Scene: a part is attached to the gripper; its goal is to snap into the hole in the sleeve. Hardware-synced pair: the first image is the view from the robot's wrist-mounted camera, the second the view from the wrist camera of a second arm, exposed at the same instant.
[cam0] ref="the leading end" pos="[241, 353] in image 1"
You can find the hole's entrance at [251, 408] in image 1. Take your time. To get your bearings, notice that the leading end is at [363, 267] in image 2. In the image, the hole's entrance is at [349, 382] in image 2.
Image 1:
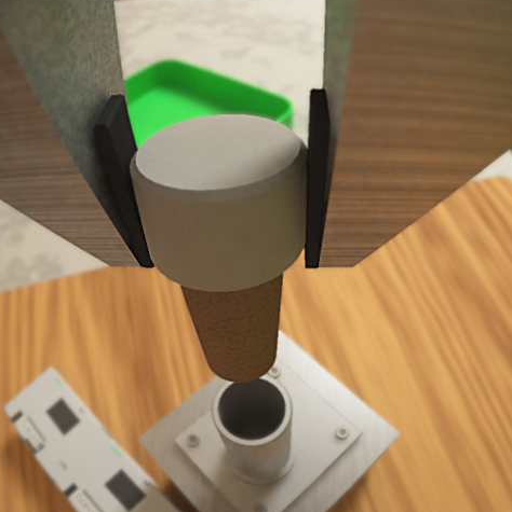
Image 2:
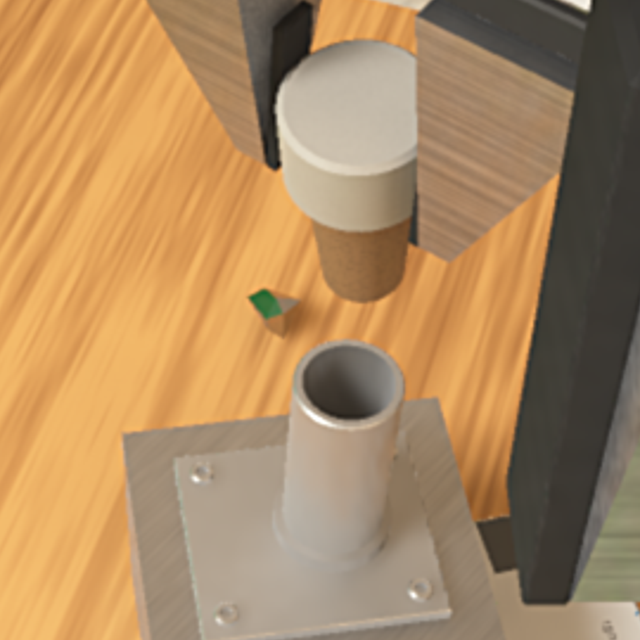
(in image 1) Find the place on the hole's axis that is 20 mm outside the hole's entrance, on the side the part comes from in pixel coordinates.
[245, 378]
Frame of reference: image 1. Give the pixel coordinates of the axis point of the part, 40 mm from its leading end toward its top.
[220, 178]
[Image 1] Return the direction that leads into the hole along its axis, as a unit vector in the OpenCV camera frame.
[0.00, 0.65, 0.76]
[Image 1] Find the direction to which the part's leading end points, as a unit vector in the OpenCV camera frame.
[0.01, 0.78, 0.62]
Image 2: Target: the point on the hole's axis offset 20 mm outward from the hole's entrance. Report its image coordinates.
[357, 314]
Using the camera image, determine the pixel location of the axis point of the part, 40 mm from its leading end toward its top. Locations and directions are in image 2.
[360, 123]
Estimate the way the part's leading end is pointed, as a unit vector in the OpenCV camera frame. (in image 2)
[0.07, 0.40, 0.91]
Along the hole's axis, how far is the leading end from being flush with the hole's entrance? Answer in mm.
32.7 mm
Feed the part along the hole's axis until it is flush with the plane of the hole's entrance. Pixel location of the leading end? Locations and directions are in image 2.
[348, 382]
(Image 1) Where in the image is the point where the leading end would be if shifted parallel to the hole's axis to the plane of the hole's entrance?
[251, 407]
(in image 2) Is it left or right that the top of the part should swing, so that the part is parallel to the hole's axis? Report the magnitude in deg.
Right, 5°
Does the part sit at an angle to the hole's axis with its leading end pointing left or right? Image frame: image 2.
Right
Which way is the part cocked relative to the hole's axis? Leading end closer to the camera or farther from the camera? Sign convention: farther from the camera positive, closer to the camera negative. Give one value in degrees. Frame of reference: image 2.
10
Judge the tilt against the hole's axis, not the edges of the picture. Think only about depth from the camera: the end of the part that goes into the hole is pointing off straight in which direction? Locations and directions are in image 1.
Toward the camera
